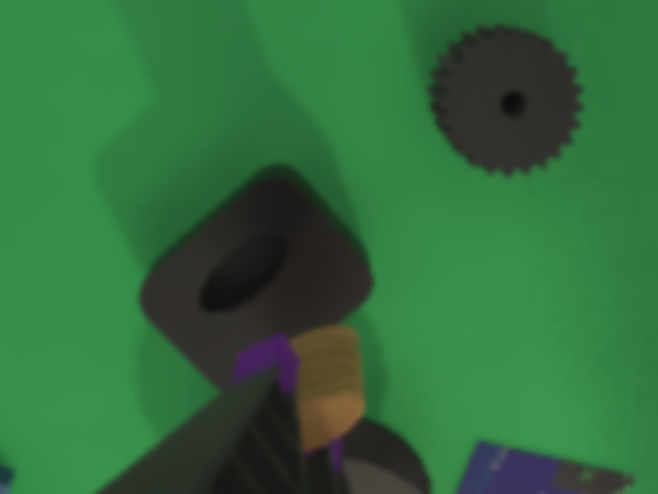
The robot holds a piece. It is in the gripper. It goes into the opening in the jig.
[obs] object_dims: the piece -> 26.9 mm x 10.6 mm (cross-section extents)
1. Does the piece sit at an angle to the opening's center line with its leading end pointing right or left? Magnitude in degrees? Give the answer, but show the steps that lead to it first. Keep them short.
Leading end at (306, 355)
30 mm back along its center line: (303, 415)
If it were straight, that would be at (305, 417)
The difference has a component of 2.3 px left
At about 4.9 px/mm, that's 2.3 / 4.9 = 0.5 mm
Its back end leans asin(0.5 / 30) = 1° that way, so its leading end points right
Answer: right, 1°

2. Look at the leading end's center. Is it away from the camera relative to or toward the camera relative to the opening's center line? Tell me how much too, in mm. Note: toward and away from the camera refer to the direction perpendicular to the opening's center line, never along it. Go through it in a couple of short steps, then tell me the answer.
Leading end at (306, 355), opening at (243, 276)
Gap along the axis ≈ 13.6 mm
Pushed straight in, it lands at (306, 332)
Its miss has a component of 49.9 px away from the camera
Scale that way ≈ 3.76 px/mm
Offset = 49.9 / 3.76 = 13.3 mm
Answer: away, 13.3 mm

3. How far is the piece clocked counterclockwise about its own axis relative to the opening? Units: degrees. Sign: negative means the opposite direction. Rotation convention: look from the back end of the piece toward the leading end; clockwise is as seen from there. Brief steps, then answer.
Across its leading end, its midline runs from (261, 377) to (351, 332)
Matched to the opening, that would run from (267, 385) to (345, 324)
So it's rolled about 12° clockwise
Answer: -12
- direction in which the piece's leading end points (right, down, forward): [0.00, -0.31, 0.95]
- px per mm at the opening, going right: 4.1
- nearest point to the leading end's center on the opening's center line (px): (239, 296)
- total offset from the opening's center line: 21.4 mm
